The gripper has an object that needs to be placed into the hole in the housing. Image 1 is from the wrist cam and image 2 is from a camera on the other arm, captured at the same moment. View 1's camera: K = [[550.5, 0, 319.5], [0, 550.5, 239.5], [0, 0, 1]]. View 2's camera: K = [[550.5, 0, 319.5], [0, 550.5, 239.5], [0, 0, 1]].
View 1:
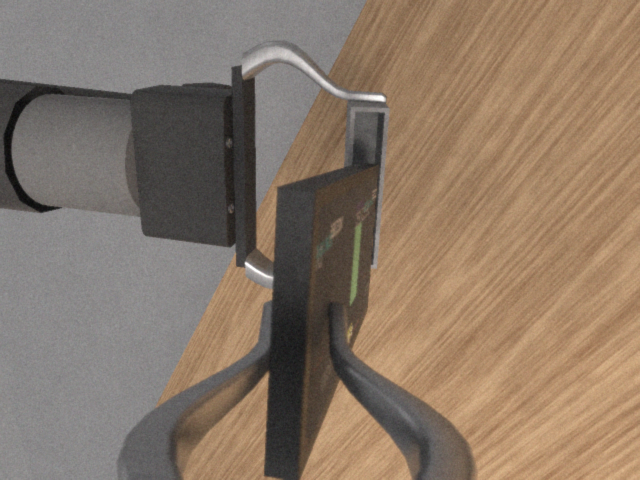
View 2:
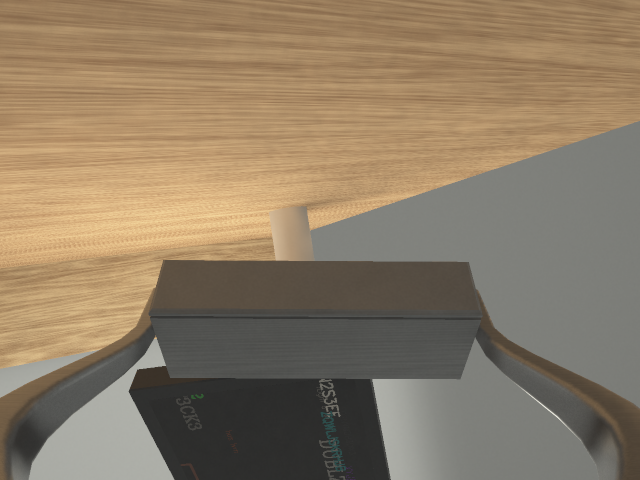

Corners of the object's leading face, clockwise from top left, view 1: (361, 163), (378, 164), (366, 309), (350, 307)
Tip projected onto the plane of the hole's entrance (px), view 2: (244, 350)
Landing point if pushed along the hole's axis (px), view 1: (362, 232)
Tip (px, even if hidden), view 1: (364, 238)
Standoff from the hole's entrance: 7.5 mm
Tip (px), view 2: (246, 364)
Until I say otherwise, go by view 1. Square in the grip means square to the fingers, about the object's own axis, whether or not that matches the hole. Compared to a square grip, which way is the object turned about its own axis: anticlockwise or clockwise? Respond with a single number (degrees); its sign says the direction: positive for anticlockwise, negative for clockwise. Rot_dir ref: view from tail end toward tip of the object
-1
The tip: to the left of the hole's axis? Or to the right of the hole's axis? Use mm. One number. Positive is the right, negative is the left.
-5.6
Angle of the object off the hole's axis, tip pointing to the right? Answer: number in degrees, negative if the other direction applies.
9
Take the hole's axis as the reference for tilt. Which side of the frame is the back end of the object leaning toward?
Left
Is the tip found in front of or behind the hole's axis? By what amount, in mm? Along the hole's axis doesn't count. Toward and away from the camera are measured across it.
Behind, 19.4 mm
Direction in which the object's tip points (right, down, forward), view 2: [-0.18, -0.84, -0.52]
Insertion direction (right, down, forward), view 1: [-0.01, -0.37, 0.93]
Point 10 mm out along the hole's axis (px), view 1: (366, 198)
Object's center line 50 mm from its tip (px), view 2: (283, 470)
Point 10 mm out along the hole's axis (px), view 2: (315, 370)
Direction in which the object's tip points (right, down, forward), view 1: [0.20, -0.17, 0.96]
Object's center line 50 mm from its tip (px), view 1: (348, 260)
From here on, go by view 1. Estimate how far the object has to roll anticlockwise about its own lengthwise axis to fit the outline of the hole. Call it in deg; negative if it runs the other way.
1
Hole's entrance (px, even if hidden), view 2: (315, 351)
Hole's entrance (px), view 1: (364, 192)
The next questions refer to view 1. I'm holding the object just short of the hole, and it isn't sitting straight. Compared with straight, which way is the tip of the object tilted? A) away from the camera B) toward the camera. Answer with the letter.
A
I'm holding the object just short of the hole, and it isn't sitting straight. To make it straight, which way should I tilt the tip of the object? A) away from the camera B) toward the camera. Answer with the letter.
B
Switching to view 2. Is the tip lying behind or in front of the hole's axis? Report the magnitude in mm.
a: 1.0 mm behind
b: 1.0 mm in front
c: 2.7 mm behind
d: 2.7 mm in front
c
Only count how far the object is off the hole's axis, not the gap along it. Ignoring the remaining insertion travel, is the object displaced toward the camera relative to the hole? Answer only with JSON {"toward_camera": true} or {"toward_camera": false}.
{"toward_camera": false}
